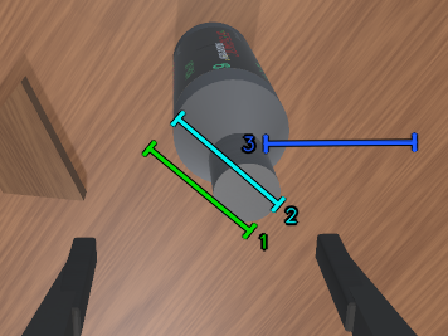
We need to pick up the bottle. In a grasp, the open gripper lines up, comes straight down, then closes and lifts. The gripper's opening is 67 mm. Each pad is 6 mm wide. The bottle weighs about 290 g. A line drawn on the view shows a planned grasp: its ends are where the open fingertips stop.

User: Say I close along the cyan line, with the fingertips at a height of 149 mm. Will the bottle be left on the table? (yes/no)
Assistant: no
